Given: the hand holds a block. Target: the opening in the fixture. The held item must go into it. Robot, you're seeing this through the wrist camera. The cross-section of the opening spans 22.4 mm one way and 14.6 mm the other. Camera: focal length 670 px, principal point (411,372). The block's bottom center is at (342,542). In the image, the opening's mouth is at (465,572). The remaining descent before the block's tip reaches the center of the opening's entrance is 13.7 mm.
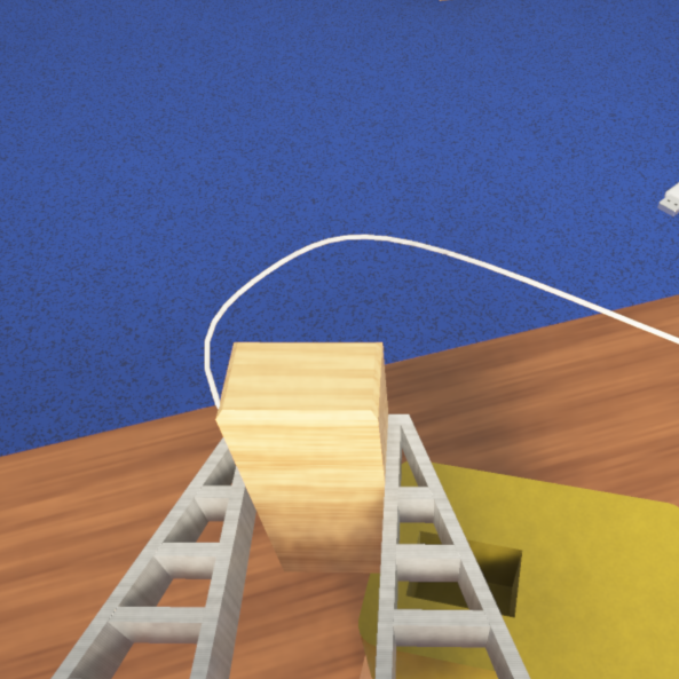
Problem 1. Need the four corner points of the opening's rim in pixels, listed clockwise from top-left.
(419,530), (522,550), (514,617), (405,595)

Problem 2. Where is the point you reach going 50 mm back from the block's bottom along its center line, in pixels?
(304,389)

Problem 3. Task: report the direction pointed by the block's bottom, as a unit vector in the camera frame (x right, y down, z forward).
[0.02, 0.61, 0.79]

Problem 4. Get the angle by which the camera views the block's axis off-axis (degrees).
25°

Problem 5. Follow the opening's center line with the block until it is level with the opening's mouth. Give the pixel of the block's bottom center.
(348,568)

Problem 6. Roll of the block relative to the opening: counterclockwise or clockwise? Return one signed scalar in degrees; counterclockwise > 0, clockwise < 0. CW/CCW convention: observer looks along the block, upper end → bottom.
11

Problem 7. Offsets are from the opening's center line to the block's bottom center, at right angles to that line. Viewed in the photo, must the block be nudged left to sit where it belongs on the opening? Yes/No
No

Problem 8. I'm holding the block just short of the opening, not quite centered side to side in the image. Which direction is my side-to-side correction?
Rightward.

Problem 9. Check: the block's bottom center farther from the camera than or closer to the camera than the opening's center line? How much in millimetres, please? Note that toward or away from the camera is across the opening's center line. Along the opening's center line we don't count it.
Farther, 2.6 mm
